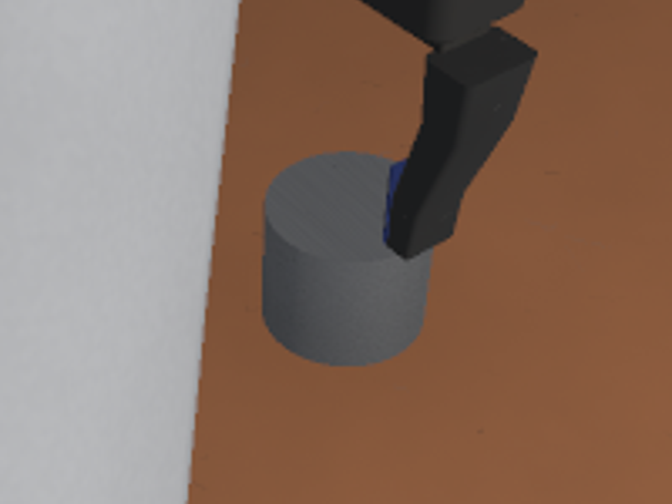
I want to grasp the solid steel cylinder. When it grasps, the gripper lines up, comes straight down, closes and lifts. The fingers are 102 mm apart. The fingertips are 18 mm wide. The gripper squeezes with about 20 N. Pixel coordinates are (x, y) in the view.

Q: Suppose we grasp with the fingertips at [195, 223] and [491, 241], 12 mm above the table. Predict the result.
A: It slips out as the fingers close.
